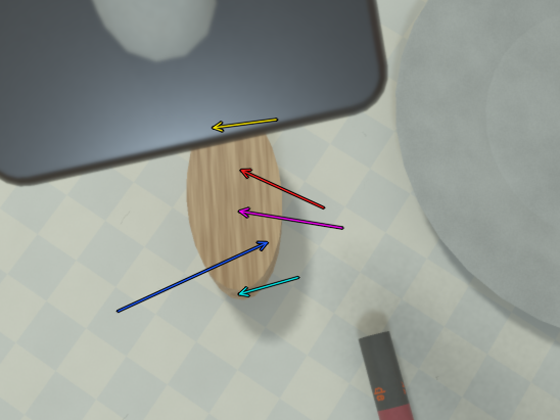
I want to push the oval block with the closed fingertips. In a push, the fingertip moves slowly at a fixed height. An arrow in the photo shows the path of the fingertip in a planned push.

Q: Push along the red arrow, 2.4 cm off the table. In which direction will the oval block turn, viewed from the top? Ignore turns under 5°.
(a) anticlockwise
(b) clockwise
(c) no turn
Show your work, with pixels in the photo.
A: The push goes from [323, 207] to [241, 170].
In the photo, it goes mostly left.
The center of mass is at [236, 204].
The push's line passes above the center of mass.
Pushing left, above the center of mass, turns it counterclockwise.
Answer: a
